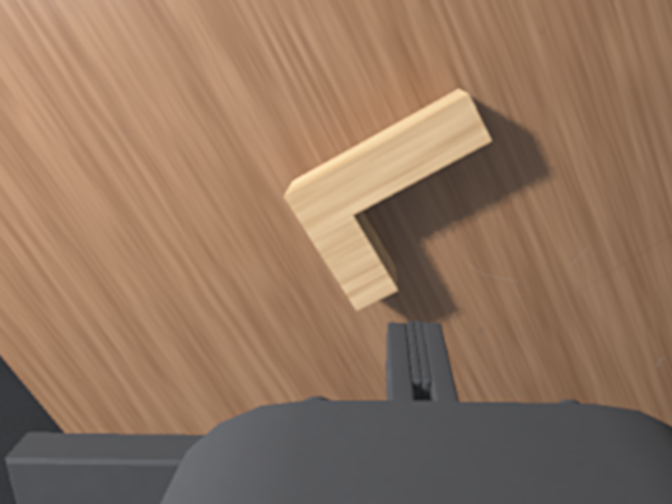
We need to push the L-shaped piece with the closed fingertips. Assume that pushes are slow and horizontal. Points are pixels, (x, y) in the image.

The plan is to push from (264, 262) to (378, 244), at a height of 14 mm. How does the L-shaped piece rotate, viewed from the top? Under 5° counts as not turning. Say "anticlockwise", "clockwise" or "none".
anticlockwise

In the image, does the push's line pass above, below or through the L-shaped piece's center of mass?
Below it

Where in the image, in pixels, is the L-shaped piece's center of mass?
(375, 192)
